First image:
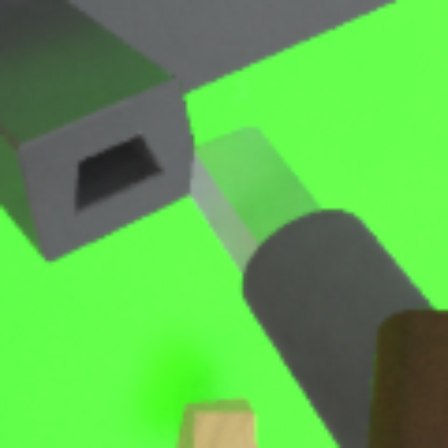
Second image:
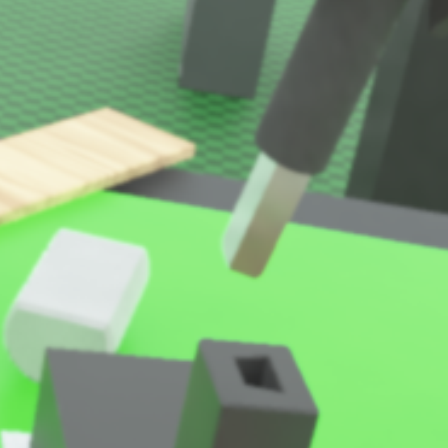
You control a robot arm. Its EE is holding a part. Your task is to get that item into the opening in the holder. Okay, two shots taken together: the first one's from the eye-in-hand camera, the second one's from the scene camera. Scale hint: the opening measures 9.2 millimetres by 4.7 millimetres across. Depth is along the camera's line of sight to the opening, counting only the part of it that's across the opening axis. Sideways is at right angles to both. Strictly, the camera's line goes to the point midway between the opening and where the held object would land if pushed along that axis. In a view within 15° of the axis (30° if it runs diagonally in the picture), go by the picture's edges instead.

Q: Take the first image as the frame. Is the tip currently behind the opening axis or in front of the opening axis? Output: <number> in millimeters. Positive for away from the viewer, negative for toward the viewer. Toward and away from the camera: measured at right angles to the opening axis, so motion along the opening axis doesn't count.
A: 0.2

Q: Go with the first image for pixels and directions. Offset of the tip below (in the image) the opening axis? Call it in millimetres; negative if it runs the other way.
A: -7.8

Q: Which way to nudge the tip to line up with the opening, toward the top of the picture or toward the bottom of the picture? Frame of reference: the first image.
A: Down

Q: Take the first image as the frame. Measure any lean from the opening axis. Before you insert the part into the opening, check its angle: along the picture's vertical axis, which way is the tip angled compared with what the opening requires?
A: Up

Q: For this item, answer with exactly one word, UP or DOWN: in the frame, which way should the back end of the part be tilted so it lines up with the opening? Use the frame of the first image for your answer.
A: UP

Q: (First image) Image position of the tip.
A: (224, 150)

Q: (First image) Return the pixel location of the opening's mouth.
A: (115, 170)

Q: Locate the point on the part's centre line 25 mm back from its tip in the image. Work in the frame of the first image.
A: (347, 319)

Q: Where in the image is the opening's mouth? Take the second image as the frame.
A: (257, 372)

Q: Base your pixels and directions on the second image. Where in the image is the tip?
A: (237, 262)

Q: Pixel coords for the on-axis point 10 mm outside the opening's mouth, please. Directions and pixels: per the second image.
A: (273, 306)

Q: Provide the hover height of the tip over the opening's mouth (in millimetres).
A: 12.6 mm

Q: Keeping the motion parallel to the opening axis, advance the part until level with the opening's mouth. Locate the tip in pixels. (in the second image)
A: (219, 344)

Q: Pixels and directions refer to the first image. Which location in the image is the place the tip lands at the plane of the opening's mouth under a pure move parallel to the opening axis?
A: (168, 108)

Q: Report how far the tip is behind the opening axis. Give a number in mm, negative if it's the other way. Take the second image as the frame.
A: 5.3
